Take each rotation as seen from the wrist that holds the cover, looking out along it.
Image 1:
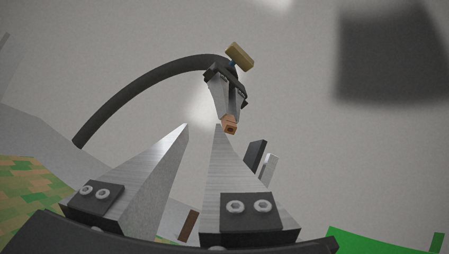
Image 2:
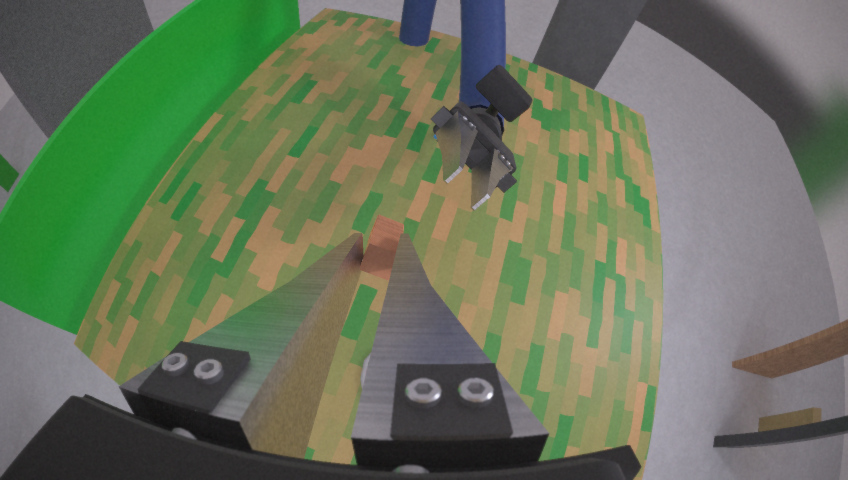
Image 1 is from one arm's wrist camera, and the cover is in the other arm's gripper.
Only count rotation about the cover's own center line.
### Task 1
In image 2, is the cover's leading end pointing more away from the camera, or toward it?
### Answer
away

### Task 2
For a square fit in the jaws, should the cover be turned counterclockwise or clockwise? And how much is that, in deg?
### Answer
counterclockwise, 23°
